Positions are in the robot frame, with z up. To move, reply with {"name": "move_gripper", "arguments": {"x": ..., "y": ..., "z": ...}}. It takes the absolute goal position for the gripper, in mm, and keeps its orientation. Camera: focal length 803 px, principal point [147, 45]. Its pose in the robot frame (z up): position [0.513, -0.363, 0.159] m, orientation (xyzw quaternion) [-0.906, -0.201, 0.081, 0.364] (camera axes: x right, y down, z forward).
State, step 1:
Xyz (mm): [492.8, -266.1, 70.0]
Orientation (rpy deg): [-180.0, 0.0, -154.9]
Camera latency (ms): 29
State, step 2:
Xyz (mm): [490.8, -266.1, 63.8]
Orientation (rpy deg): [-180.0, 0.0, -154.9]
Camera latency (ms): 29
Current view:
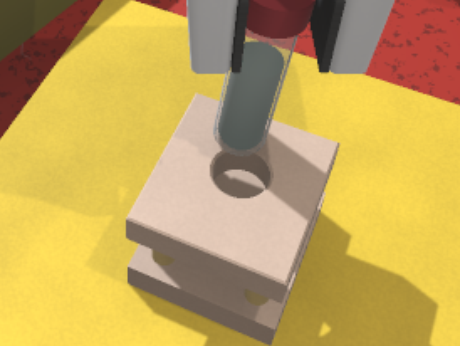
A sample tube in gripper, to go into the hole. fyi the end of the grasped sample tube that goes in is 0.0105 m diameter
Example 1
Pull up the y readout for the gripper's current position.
-266.1 mm

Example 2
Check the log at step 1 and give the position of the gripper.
[492.8, -266.1, 70.0]

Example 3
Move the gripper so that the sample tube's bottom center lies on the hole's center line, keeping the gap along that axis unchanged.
{"name": "move_gripper", "arguments": {"x": 494.1, "y": -273.5, "z": 63.8}}
